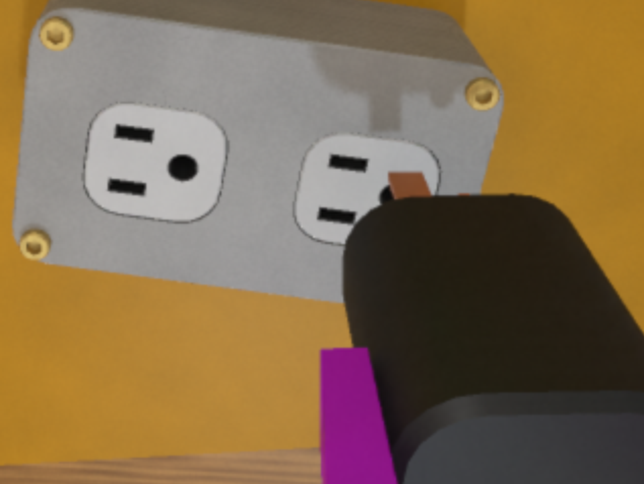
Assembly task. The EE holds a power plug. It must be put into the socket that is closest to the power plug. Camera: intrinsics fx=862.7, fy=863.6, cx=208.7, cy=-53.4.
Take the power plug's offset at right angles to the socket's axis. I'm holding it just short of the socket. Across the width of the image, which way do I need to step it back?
To the left.

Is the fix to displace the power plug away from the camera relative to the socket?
Yes

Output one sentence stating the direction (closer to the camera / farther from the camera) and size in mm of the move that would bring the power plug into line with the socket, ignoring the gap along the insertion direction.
Move it 4.8 mm farther from the camera.

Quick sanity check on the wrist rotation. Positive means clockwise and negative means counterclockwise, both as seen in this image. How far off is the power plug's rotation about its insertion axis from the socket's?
-11°
